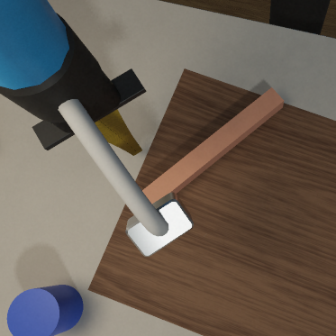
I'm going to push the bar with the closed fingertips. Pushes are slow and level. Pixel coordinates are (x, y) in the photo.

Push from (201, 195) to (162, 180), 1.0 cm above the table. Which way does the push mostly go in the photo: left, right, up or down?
left

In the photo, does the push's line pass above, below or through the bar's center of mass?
Below it

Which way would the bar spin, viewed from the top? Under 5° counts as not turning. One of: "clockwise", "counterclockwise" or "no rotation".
clockwise
